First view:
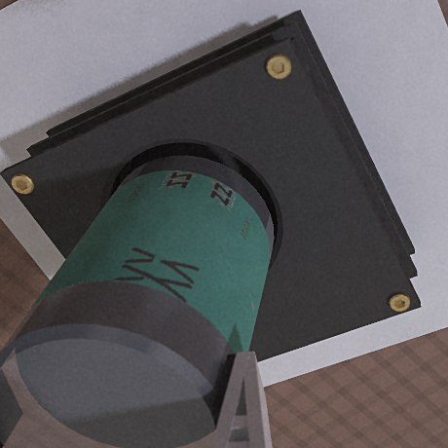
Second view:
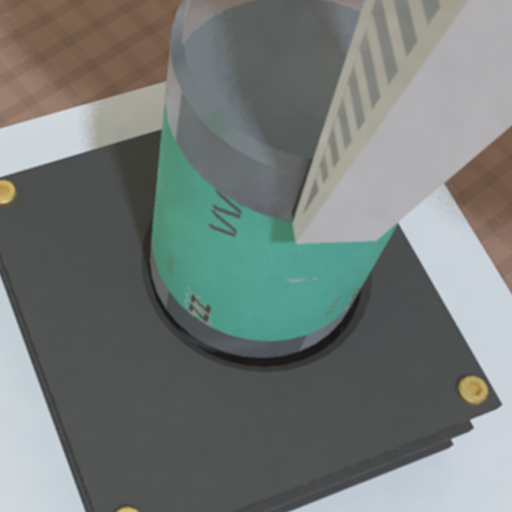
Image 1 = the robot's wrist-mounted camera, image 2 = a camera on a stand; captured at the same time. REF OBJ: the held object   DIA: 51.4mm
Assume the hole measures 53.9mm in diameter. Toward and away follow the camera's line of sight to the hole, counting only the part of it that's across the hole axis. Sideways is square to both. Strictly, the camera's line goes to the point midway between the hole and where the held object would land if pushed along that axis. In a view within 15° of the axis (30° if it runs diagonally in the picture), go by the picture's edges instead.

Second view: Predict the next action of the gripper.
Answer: It's lined up and straight, so guide it straight in.
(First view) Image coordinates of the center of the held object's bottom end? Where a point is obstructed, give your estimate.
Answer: (193, 227)
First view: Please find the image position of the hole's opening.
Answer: (191, 223)
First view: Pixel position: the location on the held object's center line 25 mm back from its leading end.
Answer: (173, 271)
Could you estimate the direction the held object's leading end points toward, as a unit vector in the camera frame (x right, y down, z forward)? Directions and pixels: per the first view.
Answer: [0.04, -0.49, 0.87]
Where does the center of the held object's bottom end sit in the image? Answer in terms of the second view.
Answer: (253, 264)
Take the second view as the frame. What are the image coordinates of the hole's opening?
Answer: (257, 263)
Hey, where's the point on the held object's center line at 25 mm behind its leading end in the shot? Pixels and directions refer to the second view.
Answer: (269, 213)
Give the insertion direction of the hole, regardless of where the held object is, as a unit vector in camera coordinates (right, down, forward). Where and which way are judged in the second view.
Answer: [-0.05, 0.43, 0.90]
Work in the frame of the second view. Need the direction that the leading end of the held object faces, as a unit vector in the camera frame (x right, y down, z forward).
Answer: [-0.04, 0.43, 0.90]
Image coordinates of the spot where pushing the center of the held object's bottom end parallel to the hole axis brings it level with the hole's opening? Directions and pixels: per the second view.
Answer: (252, 264)
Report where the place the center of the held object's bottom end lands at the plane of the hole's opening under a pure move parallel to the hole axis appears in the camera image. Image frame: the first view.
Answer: (193, 226)
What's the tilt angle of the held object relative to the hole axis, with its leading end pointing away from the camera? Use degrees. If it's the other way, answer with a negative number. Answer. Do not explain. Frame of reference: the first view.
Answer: 0
